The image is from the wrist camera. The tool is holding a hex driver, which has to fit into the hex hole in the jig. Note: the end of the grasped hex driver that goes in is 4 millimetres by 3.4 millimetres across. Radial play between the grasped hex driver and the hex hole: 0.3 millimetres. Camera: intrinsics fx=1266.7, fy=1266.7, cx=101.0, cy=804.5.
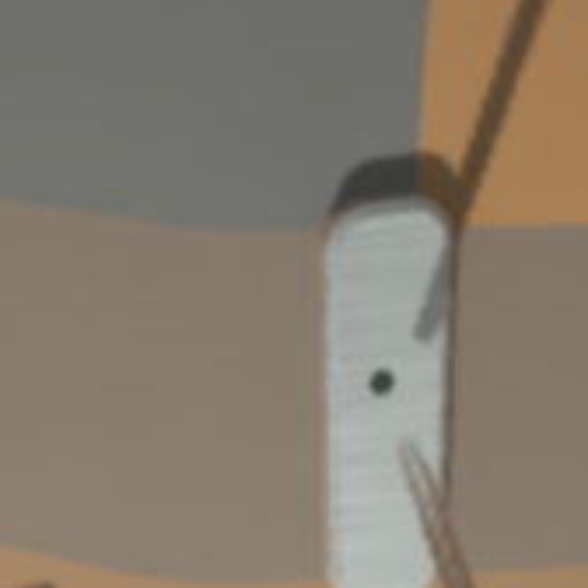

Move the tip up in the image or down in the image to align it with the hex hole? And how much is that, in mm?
6 mm up
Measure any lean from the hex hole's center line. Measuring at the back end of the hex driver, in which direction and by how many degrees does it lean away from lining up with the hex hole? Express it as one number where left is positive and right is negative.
+7.2°
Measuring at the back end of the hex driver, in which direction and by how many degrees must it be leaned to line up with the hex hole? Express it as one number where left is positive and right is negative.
-7.2°
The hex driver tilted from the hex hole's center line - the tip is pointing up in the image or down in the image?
Up
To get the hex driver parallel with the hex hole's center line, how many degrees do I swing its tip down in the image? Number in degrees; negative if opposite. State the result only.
4.5
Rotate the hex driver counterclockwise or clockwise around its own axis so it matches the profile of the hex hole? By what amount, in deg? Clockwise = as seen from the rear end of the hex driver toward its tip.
Can't tell exactly from this view: probably between 1.0 degrees clockwise and 33.0 degrees counterclockwise. I'd look again from closer, or from another side.
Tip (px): (406, 445)
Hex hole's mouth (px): (382, 382)
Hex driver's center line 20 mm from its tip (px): (425, 497)
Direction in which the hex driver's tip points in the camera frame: [0.06, -0.59, 0.80]
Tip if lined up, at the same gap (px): (405, 405)
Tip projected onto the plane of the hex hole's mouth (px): (383, 420)
